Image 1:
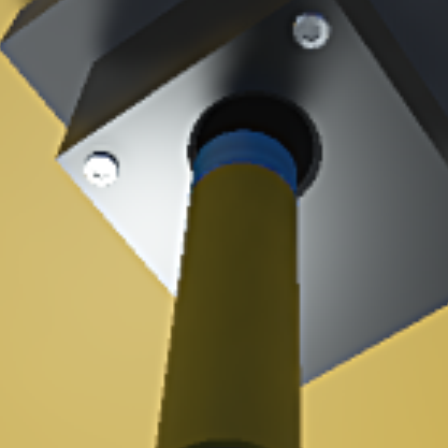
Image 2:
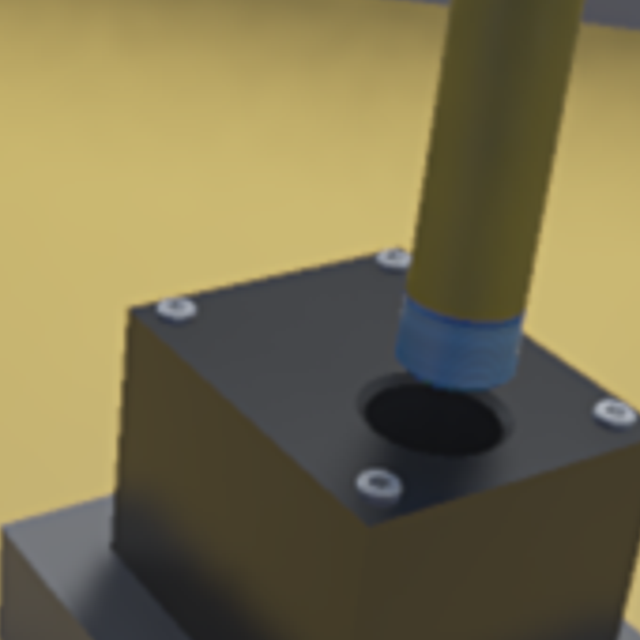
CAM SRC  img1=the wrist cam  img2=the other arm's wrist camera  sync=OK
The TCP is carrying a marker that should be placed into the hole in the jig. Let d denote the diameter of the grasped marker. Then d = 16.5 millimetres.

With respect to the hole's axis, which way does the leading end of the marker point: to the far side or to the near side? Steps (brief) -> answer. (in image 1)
Leading end at (244, 173)
50 mm back along its center line: (232, 384)
If it were straight, that would be at (237, 357)
The difference has a component of 28.3 px to the far side
At about 6.78 px/mm, that's 28.3 / 6.78 = 4.2 mm
Its back end leans asin(4.2 / 50) = 5° that way, so its leading end points to the near side
=> Near side
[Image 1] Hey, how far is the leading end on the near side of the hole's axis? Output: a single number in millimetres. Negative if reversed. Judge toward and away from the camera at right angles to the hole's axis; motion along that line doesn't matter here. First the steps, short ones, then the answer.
Image 1: leading end at (244, 173), hole at (254, 153)
Image 2: leading end at (453, 367), hole at (434, 412)
Let g be the gap along the axis, d the offset away from image 1's camera, and s the offset to the right in image 1
s ≈ -1.5 mm
In image 1 it looks 3.2 mm out along the axis: 0.42 g + 0.91 d + 0.01 s = 3.2
In image 2 it looks 6.6 mm out along the axis: 0.86 g + 0.51 d - 0.06 s = 6.6
Solving: g = 7.5 mm, d = 0.1 mm
=> -0.1
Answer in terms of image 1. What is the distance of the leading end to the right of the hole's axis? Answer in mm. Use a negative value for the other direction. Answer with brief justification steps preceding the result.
Leading end at (244, 173), hole at (254, 153)
Gap along the axis ≈ 7.6 mm
Pushed straight in, it lands at (245, 153)
Its miss has a component of 9.4 px left
Scale that way ≈ 6.08 px/mm
Offset = 9.4 / 6.08 = 1.5 mm
=> -1.5
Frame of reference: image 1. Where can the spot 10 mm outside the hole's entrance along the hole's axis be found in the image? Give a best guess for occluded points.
(254, 180)
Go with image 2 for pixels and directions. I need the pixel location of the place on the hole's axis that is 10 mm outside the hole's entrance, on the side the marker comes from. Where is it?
(445, 350)
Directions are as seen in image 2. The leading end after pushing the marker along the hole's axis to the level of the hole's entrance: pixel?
(445, 413)
